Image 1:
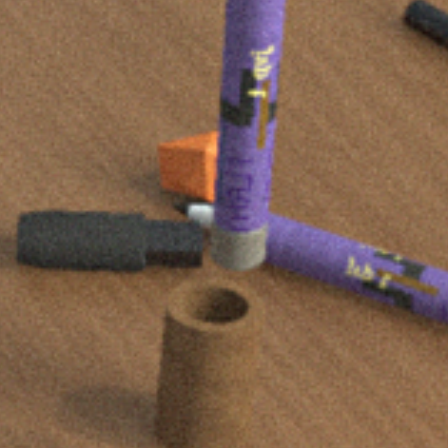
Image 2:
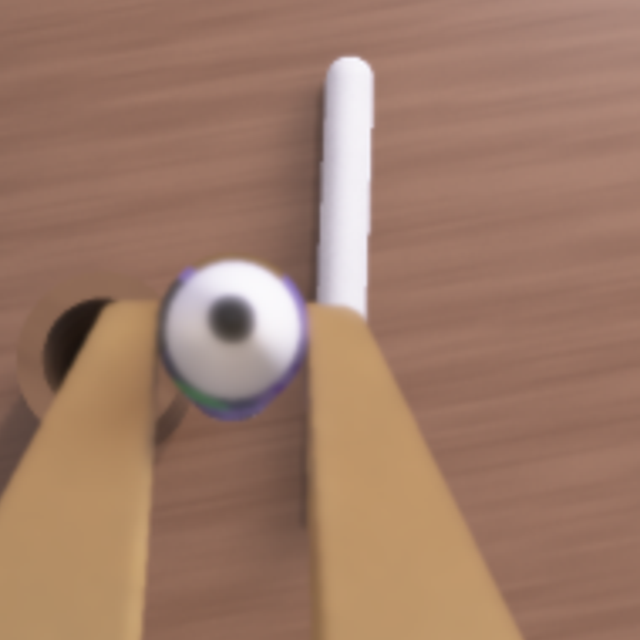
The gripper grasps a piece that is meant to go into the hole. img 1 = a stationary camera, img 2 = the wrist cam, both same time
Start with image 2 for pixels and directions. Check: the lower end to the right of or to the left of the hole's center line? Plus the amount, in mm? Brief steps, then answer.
Lower end at [231, 370], hole at [100, 356]
Gap along the axis ≈ 20.1 mm
Pushed straight in, it lands at [235, 386]
Its miss has a component of 135.8 px to the right
Scale that way ≈ 8.94 px/mm
Offset = 135.8 / 8.94 = 15.2 mm
Answer: 15.2 mm right
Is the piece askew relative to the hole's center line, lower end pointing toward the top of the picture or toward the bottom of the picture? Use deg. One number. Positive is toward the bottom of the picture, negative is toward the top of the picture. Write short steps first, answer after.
Lower end at [231, 370]
50 mm back along its center line: [232, 347]
If it were straight, that would be at [217, 315]
The difference has a component of 31.5 px toward the bottom of the picture
At about 13.29 px/mm, that's 31.5 / 13.29 = 2.4 mm
Its upper end leans asin(2.4 / 50) = 3° that way, so its lower end points toward the top of the picture
Answer: -3
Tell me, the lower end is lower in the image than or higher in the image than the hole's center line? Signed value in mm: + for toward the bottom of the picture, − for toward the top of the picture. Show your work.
Lower end at [231, 370], hole at [100, 356]
Gap along the axis ≈ 20.1 mm
Pushed straight in, it lands at [235, 386]
Its miss has a component of 29.5 px toward the bottom of the picture
Scale that way ≈ 9.2 px/mm
Offset = 29.5 / 9.2 = 3.2 mm
Answer: 3.2
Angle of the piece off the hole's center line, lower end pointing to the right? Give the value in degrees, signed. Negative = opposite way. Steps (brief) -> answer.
Lower end at [231, 370]
50 mm back along its center line: [232, 347]
If it were straight, that would be at [217, 315]
The difference has a component of 15.2 px to the right
At about 13.0 px/mm, that's 15.2 / 13.0 = 1.2 mm
Its upper end leans asin(1.2 / 50) = 1° that way, so its lower end points to the left
Answer: -1
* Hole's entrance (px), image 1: [215, 304]
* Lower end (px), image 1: [236, 258]
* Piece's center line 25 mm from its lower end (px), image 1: [245, 141]
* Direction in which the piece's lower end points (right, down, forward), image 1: [0.02, 0.73, 0.68]
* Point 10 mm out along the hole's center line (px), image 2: [92, 348]
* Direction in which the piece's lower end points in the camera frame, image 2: [-0.02, 0.28, 0.96]
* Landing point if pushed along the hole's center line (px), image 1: [226, 350]
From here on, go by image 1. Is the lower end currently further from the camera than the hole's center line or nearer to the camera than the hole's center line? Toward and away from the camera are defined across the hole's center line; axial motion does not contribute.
Nearer
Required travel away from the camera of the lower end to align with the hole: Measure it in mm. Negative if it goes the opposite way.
15.2
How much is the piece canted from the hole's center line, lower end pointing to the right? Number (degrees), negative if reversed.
2
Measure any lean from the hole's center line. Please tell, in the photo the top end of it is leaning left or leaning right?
left
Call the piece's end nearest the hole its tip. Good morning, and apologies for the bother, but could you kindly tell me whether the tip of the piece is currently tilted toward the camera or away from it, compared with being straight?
Away
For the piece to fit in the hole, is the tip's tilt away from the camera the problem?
Yes
